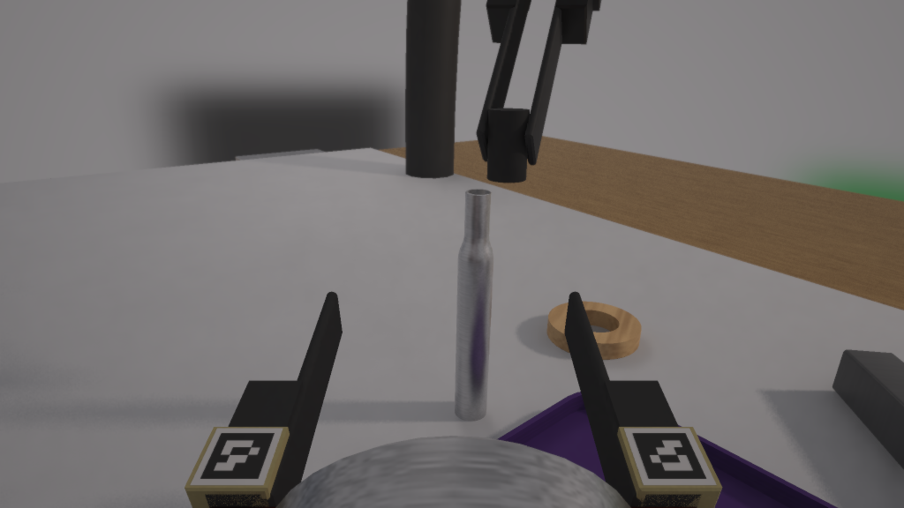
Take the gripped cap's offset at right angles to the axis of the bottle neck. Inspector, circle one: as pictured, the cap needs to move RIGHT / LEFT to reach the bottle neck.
Left
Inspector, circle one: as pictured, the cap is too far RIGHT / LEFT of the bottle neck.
Right
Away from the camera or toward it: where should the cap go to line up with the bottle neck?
Toward it
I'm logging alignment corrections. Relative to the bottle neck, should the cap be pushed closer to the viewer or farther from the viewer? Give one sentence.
It should be pushed closer to the viewer.
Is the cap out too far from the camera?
Yes
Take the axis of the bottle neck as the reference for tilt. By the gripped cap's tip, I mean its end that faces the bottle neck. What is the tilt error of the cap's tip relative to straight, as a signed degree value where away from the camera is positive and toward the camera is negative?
-2°
